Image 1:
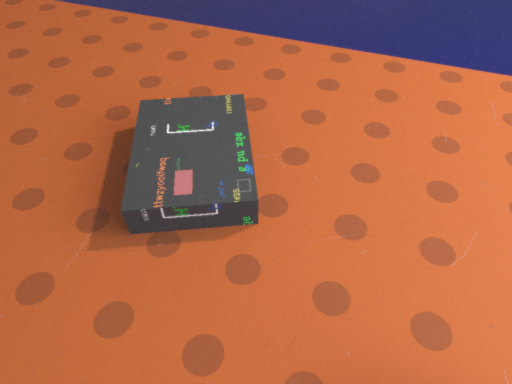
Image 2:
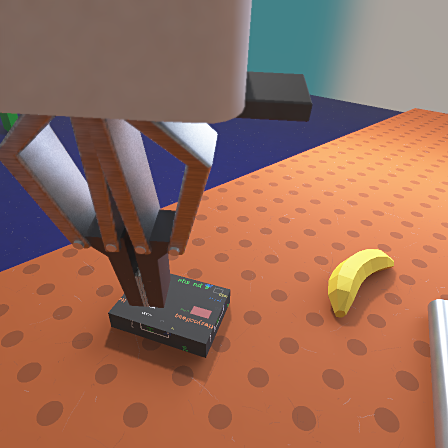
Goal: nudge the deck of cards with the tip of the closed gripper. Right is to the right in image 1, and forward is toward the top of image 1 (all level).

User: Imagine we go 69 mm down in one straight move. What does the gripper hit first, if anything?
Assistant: Nothing
